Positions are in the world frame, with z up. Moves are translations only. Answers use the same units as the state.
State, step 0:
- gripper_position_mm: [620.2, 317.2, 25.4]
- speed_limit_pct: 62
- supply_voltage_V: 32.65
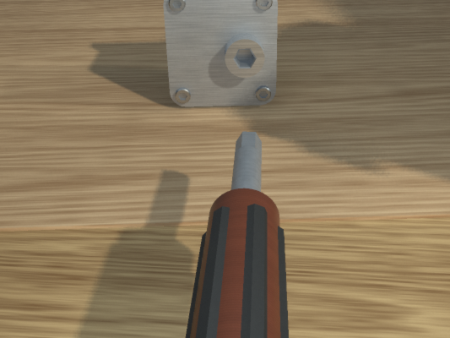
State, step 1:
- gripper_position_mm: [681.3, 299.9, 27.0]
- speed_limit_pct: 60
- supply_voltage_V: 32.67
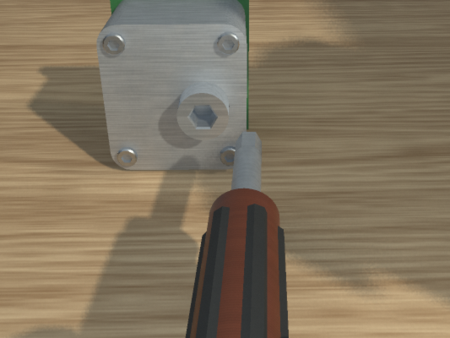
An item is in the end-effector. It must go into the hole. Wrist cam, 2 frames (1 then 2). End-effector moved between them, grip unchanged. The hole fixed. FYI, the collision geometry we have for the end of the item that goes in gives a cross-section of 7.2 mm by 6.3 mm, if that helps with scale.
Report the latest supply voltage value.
32.67 V
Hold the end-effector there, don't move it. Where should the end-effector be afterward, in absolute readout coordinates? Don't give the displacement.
[681.3, 299.9, 27.0]
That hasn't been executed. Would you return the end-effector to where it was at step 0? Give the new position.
[620.2, 317.2, 25.4]
